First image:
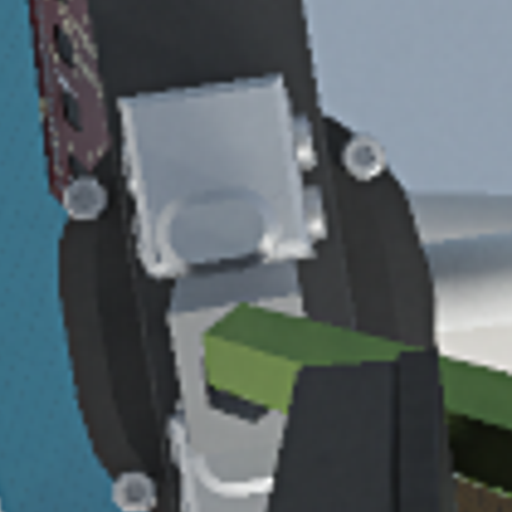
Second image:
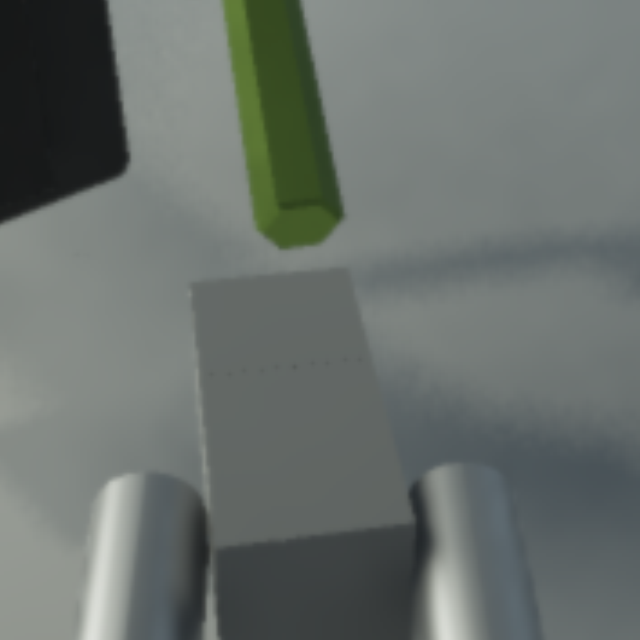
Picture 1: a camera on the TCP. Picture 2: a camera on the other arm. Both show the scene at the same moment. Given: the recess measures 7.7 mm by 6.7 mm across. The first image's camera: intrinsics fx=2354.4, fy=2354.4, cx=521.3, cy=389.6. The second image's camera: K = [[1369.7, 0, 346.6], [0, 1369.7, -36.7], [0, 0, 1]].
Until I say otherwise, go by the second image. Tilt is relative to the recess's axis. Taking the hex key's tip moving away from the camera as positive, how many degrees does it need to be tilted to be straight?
-20°
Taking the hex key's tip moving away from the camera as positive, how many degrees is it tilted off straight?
20°
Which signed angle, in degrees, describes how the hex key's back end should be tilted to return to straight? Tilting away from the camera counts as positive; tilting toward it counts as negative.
+20°
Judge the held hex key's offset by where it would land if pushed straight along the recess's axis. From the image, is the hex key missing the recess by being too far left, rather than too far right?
No
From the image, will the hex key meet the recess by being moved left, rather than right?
Yes
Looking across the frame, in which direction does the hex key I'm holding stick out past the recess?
To the right.
